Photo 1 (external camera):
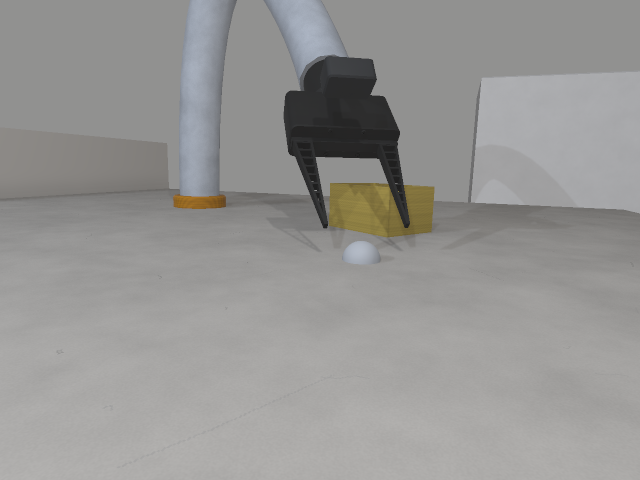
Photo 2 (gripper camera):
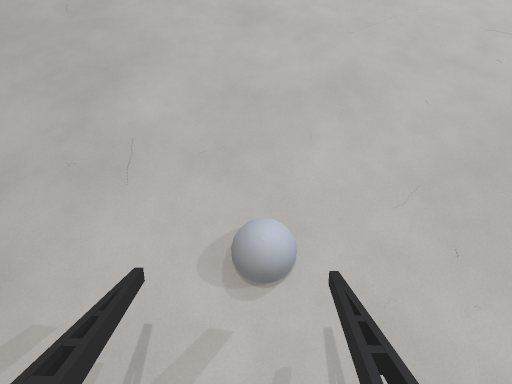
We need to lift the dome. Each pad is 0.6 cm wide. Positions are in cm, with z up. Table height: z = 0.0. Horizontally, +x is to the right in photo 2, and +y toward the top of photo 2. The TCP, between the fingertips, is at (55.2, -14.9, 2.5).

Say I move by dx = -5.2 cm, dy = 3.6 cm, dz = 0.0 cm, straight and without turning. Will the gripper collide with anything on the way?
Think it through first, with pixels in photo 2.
Path of the gripper's tip: (235, 275) to (118, 194)
Height above the table: 2.5 cm to 2.5 cm
Nothing is in the way.
Answer: No

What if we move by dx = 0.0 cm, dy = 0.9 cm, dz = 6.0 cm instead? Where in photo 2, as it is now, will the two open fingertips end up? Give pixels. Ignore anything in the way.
(66, 151) and (373, 153)
